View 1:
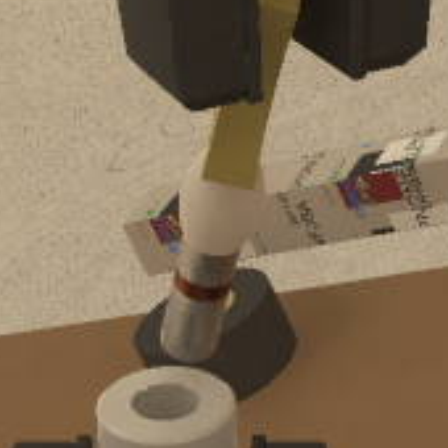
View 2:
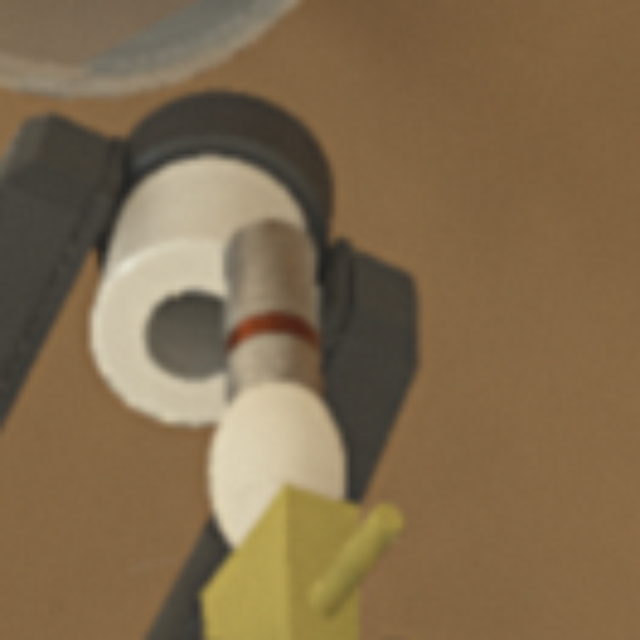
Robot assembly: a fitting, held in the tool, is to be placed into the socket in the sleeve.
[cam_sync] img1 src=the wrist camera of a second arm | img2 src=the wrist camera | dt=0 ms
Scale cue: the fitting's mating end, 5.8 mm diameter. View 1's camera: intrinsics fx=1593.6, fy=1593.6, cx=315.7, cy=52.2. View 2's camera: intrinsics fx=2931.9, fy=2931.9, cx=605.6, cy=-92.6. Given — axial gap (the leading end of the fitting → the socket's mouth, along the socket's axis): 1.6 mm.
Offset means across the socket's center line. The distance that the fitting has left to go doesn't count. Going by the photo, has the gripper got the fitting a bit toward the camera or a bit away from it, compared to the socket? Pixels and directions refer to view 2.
A bit toward the camera, 7.6 mm.
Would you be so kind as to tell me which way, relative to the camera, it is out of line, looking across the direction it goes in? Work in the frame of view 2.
Toward the camera
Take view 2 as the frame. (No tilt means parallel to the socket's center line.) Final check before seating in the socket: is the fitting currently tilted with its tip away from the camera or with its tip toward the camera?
It is tilted with its tip 18° toward the camera.
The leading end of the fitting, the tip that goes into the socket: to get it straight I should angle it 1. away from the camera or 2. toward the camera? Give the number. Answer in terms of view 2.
1
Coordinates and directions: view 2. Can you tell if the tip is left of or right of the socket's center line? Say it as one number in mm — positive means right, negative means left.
+3.8
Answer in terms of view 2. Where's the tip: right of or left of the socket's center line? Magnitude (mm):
3.8 mm right
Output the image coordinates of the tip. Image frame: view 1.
(187, 341)
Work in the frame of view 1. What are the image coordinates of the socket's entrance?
(166, 401)
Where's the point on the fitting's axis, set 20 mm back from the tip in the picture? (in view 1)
(223, 193)
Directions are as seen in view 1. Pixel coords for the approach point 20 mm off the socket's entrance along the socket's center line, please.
(158, 213)
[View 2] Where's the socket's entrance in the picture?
(194, 336)
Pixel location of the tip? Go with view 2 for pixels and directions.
(269, 250)
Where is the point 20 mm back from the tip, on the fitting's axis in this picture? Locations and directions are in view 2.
(277, 483)
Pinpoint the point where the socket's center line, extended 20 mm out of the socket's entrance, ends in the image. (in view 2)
(164, 486)
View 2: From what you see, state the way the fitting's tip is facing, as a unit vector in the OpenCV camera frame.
[-0.12, -0.59, 0.80]
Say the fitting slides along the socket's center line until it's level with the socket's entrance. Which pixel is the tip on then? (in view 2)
(270, 240)
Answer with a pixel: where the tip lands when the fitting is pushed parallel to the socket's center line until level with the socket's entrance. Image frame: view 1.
(188, 355)
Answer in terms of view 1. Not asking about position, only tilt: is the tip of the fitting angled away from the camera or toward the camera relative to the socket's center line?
Away
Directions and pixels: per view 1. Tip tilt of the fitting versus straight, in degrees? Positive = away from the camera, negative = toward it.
+16°
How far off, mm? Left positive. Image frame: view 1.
-2.4 mm
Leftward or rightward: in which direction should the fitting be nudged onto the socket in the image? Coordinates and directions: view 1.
Leftward
